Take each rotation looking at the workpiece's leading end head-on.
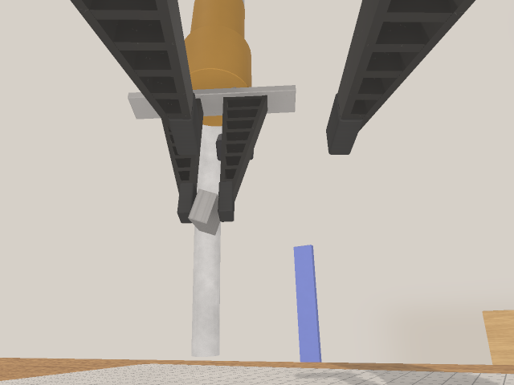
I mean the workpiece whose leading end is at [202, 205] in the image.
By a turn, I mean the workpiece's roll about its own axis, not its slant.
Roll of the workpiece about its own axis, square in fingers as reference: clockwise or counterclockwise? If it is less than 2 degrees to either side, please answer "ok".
Clockwise
